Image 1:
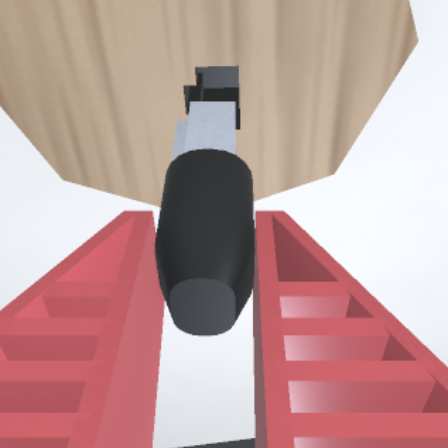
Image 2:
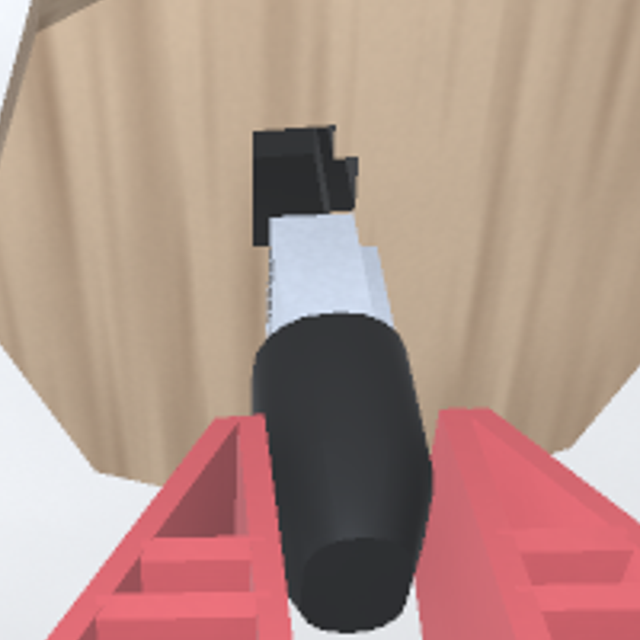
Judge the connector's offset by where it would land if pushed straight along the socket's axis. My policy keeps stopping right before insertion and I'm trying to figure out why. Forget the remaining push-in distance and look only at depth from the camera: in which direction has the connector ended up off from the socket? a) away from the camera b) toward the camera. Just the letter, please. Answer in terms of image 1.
b
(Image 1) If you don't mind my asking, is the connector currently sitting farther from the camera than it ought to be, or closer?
closer
